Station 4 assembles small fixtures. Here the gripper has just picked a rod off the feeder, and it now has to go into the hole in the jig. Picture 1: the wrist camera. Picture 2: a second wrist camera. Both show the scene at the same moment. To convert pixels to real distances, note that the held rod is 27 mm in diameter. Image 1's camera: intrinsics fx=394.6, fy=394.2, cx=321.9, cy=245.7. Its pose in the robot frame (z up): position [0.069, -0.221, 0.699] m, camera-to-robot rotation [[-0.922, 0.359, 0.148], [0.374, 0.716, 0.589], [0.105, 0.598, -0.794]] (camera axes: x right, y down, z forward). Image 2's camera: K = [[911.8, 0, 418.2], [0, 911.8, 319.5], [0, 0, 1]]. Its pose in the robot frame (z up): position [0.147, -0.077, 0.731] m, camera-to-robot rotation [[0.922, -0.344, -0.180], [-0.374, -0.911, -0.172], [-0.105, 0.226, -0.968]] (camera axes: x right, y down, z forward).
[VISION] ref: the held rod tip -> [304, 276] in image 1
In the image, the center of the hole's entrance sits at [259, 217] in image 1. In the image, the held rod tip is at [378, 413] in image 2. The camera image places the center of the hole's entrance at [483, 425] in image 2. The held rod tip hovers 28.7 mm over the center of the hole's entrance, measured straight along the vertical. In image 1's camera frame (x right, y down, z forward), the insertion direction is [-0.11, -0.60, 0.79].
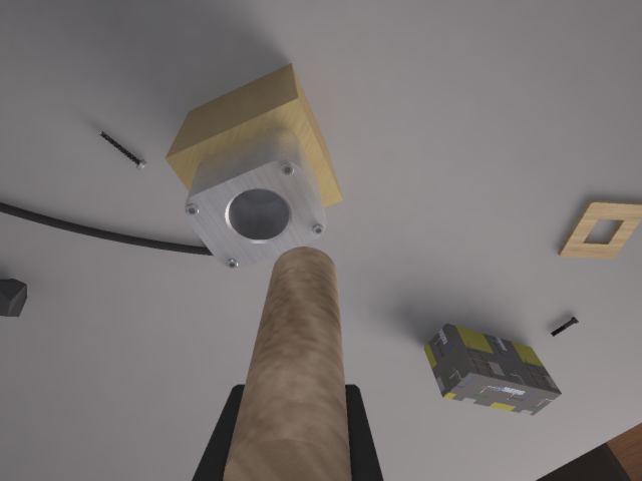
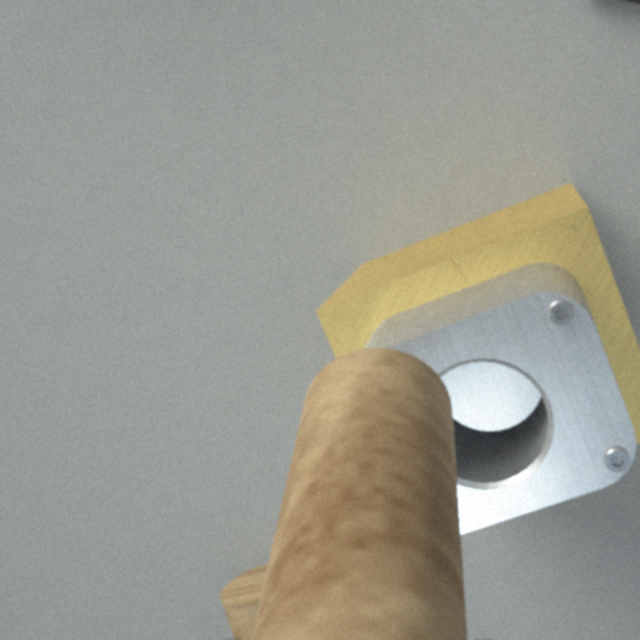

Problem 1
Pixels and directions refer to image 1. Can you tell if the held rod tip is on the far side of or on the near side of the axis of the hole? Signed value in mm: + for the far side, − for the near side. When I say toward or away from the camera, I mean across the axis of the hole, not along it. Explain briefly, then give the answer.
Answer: Image 1: leading end at [304, 276], hole at [259, 217]
Image 2: leading end at [378, 413], hole at [483, 425]
Let g be the gap along the axis, d the offset away from image 1's camera, and s the offset to the right in image 1
s ≈ 18.7 mm
In image 1 it looks 23.3 mm out along the axis: 0.54 g + 0.84 d - 0.08 s = 23.3
In image 2 it looks 0.1 mm out along the axis: 0.34 g - 0.94 d + 0.05 s = 0.1
Solving: g = 28.5 mm, d = 11.2 mm
Answer: 11.2
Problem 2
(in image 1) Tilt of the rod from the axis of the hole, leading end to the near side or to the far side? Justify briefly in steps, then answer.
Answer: If it were straight, the rod would be seen about 41° from end-on
It's seen about 29° from end-on
Its tail end leans 41 - 29 = 12° to the near side, so its leading end points to the far side
Answer: Far side
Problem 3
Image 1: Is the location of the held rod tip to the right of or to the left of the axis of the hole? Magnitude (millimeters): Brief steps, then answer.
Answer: Leading end at [304, 276], hole at [259, 217]
Gap along the axis ≈ 28.7 mm
Pushed straight in, it lands at [300, 236]
Its miss has a component of 40.7 px right
Scale that way ≈ 2.18 px/mm
Offset = 40.7 / 2.18 = 18.7 mm
Answer: 18.7 mm right
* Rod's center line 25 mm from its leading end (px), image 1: [301, 310]
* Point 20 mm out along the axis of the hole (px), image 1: [257, 243]
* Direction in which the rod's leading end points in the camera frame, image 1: [0.00, -0.42, 0.91]
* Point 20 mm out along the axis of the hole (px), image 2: [480, 460]
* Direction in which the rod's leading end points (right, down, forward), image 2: [0.00, -0.42, 0.91]
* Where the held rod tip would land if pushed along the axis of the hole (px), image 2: [398, 369]
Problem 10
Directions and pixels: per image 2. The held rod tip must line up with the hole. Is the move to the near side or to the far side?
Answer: Far side
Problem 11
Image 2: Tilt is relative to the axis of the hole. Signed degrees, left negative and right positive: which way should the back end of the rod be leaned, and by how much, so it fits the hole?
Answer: -9°
